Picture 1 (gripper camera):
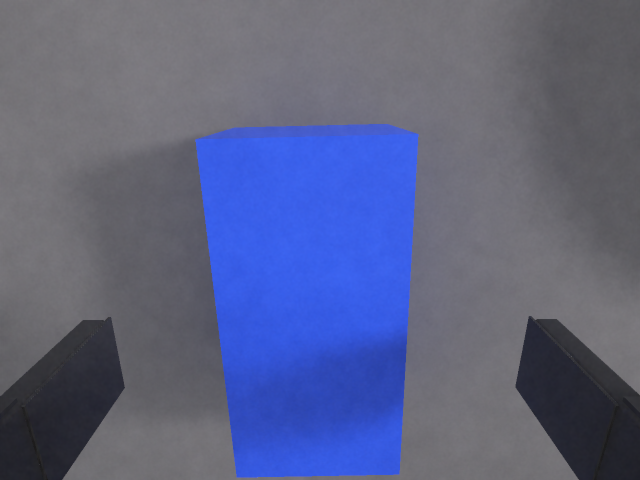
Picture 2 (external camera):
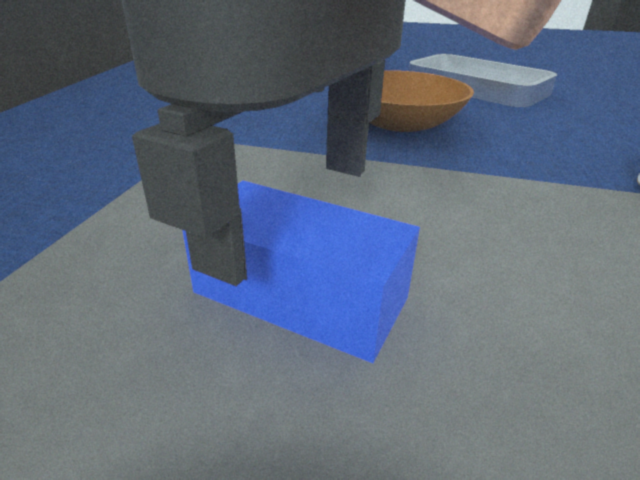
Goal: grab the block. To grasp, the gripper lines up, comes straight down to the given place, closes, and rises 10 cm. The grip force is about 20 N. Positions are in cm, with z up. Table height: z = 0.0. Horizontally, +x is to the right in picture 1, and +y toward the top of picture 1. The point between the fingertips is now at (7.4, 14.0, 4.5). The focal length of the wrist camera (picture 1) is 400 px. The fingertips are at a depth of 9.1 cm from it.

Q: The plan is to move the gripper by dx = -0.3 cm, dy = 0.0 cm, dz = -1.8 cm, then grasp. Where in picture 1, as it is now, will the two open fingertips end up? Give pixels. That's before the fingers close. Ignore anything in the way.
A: (138, 313) and (478, 312)

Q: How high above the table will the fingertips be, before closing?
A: 2.7 cm

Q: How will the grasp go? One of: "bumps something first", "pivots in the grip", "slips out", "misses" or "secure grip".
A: secure grip
